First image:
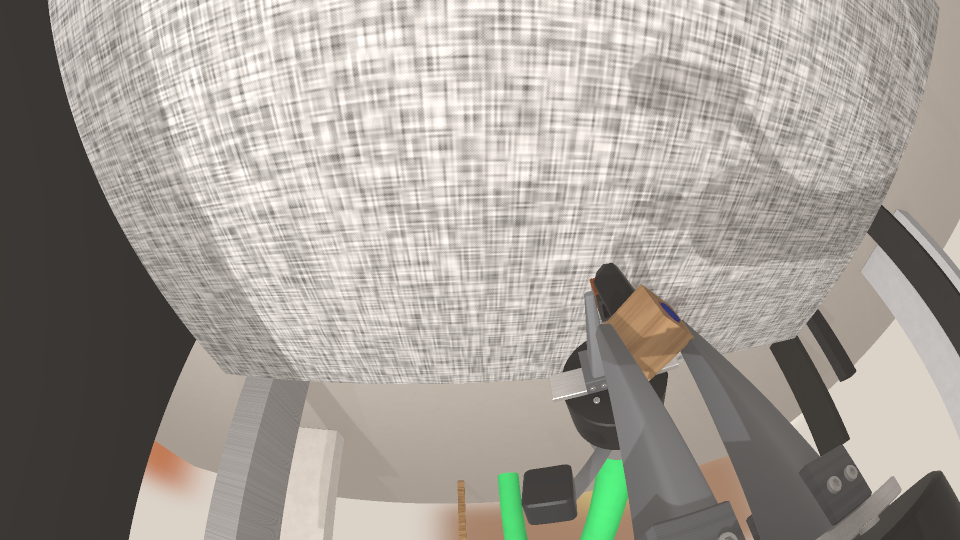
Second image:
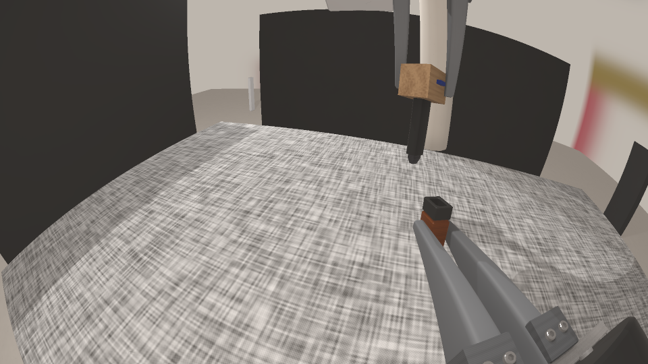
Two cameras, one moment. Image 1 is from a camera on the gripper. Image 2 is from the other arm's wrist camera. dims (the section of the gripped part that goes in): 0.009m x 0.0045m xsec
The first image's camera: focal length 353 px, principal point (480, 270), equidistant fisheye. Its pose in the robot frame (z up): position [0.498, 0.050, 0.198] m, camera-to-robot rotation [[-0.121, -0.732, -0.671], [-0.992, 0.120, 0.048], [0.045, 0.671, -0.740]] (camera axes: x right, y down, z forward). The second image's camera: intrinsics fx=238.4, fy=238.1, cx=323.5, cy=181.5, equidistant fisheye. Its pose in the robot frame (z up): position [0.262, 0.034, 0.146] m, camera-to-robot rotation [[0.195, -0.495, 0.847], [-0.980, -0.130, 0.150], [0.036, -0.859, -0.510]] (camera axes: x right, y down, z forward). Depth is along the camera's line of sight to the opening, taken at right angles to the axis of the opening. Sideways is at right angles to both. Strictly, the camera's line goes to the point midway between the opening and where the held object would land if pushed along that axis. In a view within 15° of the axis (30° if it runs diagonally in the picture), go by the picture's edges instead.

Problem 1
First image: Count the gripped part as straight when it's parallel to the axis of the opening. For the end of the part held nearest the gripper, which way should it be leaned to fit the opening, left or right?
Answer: left
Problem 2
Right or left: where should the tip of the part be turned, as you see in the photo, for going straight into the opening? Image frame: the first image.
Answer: right
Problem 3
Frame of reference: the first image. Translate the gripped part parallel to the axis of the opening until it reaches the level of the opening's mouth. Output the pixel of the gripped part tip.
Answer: (596, 257)
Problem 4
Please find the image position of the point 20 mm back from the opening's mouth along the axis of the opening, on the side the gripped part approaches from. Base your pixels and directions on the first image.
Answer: (618, 335)
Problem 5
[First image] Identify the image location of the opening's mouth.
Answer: (609, 310)
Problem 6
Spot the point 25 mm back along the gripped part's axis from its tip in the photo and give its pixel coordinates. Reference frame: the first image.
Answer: (621, 300)
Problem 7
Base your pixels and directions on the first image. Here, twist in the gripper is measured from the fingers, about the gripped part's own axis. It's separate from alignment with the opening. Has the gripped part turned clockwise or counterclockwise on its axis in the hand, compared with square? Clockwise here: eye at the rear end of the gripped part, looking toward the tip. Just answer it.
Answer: Clockwise
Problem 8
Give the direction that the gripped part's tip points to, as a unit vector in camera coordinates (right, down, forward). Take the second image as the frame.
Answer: [-0.09, 0.95, 0.31]
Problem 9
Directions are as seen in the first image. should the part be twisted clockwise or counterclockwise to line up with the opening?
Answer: counterclockwise
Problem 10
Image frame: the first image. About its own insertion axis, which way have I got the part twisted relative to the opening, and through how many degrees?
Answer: Clockwise, through 53 degrees.
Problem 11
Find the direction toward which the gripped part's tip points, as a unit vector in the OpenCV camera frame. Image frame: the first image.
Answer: [-0.03, -0.49, 0.87]
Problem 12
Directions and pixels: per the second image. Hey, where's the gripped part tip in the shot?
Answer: (413, 163)
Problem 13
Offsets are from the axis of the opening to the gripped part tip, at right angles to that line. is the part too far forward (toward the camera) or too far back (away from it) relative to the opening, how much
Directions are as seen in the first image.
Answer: too far forward, 32.9 mm
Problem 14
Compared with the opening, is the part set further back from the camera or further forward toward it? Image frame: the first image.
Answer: Further forward
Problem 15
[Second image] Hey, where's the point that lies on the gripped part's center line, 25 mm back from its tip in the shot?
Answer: (419, 121)
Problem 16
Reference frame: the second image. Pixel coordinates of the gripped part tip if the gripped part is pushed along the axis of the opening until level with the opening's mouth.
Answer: (411, 180)
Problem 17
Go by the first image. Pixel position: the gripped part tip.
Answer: (601, 269)
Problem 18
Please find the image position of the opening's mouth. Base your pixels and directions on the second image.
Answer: (438, 201)
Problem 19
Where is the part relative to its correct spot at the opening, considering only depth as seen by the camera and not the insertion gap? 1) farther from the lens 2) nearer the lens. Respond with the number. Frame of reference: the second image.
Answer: 1
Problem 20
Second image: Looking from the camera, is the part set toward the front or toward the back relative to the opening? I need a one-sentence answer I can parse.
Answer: It is set toward the back.
